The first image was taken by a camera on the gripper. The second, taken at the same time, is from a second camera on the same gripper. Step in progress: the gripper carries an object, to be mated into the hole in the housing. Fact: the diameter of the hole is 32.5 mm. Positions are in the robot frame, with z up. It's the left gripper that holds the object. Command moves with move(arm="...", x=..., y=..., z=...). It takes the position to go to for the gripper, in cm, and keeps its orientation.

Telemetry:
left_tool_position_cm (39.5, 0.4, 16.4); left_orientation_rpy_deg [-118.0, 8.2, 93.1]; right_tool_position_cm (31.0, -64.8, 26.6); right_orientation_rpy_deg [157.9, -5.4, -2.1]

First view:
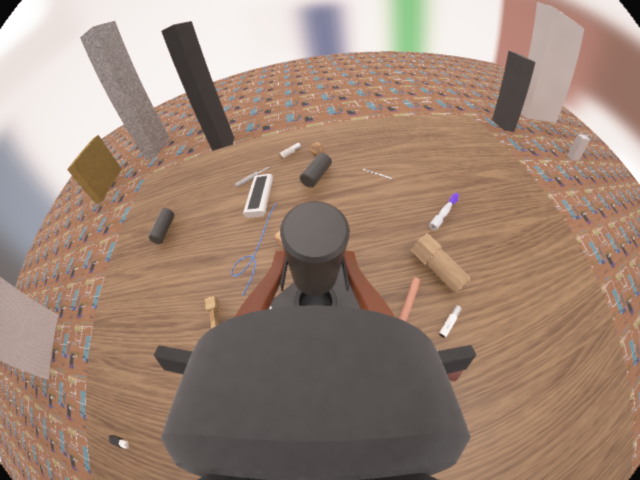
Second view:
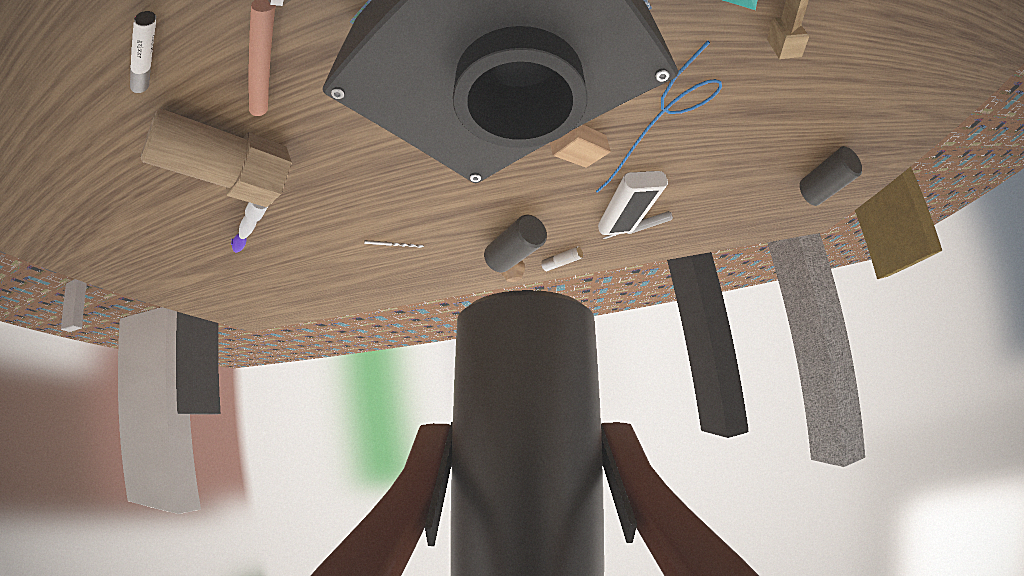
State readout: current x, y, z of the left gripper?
(39.5, 0.4, 16.4)

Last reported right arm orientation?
[157.9, -5.4, -2.1]

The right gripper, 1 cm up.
move(arm="right", x=31.0, y=-64.8, z=27.6)
